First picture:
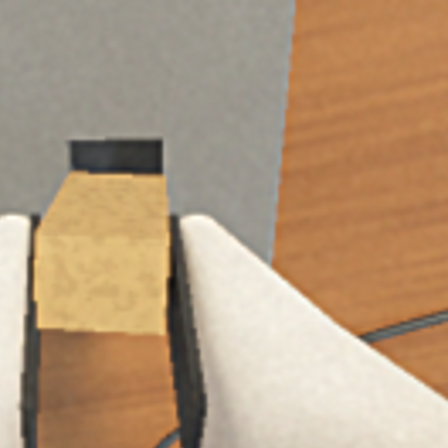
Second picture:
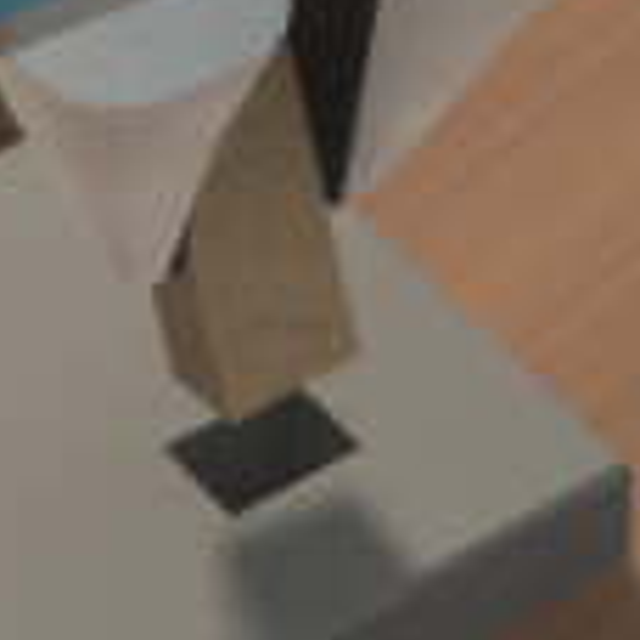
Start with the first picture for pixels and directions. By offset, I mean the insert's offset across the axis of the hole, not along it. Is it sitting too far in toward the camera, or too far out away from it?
Too far out away from it

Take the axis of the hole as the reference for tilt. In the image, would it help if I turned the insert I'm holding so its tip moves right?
No

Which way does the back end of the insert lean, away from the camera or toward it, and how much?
Toward the camera, 14 degrees.

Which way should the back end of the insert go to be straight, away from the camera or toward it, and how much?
Away from the camera, 14 degrees.
